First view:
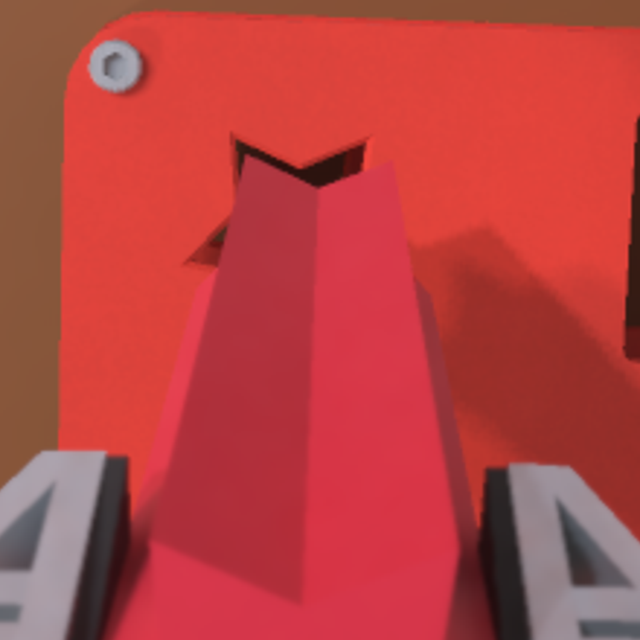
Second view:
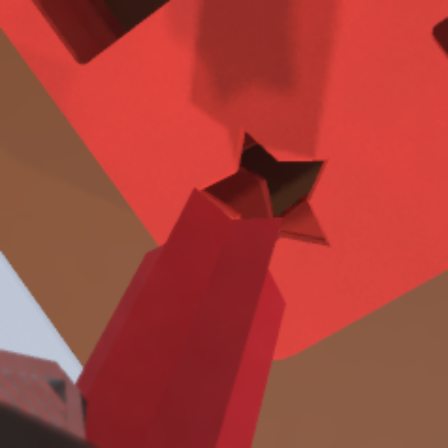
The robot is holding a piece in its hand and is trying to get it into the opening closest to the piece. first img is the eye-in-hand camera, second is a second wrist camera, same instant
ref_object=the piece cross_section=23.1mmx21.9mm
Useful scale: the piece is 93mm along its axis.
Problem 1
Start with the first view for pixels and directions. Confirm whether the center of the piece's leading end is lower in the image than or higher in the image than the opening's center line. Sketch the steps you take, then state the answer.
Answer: Tip at (316, 255), opening at (299, 230)
Gap along the axis ≈ 25.1 mm
Pushed straight in, it lands at (298, 217)
Its miss has a component of 12.7 px up in the image
Scale that way ≈ 8.84 px/mm
Offset = 12.7 / 8.84 = 1.4 mm
Final answer: Higher
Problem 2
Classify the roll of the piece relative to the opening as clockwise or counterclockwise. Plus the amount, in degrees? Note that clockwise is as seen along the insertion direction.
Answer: 0 deg
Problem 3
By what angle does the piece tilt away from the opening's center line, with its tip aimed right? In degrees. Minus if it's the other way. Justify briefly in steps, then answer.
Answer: Tip at (316, 255)
50 mm back along its center line: (309, 429)
If it were straight, that would be at (372, 373)
The difference has a component of 62.9 px left
At about 14.13 px/mm, that's 62.9 / 14.13 = 4.5 mm
Its tail end leans asin(4.5 / 50) = 5° that way, so its tip points right
Final answer: 5
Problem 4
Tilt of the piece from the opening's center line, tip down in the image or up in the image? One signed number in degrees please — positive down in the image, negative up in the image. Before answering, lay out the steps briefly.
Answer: Tip at (316, 255)
50 mm back along its center line: (309, 429)
If it were straight, that would be at (372, 373)
The difference has a component of 56.1 px down in the image
At about 13.83 px/mm, that's 56.1 / 13.83 = 4.1 mm
Its tail end leans asin(4.1 / 50) = 5° that way, so its tip points up in the image
Final answer: -5
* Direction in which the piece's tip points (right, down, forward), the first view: [-0.04, -0.21, 0.98]
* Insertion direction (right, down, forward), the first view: [-0.13, -0.13, 0.98]
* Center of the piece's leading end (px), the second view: (221, 257)
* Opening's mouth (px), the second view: (267, 197)
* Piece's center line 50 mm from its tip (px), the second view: (151, 436)
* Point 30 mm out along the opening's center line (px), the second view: (219, 264)
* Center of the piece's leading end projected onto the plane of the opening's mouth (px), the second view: (261, 202)
